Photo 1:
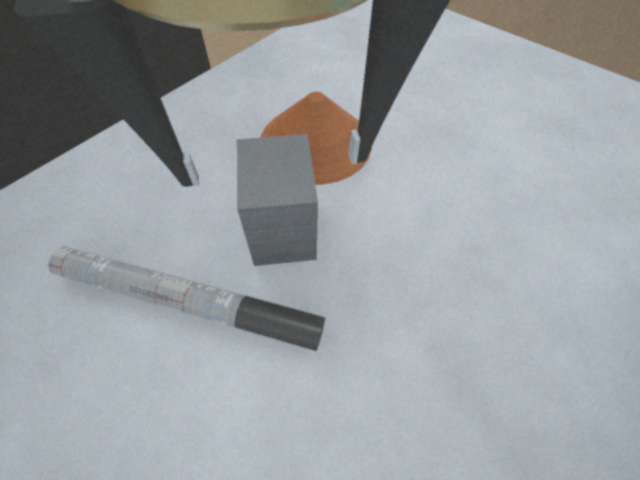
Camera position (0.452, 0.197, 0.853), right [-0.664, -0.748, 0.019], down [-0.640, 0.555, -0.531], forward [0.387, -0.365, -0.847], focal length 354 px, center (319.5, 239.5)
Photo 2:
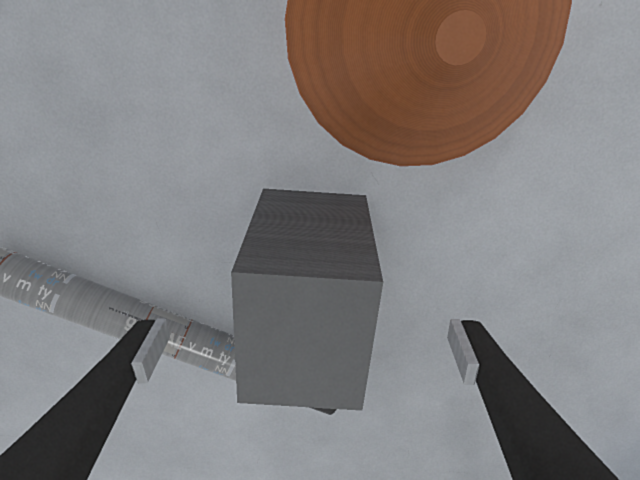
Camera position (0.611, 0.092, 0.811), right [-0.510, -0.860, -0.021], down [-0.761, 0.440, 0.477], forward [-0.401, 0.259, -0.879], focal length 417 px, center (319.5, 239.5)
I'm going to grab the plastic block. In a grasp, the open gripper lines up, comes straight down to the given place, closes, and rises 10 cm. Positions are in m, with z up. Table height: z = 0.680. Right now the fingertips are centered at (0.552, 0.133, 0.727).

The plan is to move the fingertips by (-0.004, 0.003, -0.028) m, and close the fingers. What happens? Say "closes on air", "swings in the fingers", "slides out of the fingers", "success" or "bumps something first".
success

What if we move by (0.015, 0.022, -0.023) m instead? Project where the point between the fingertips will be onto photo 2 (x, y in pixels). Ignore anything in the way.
(224, 273)
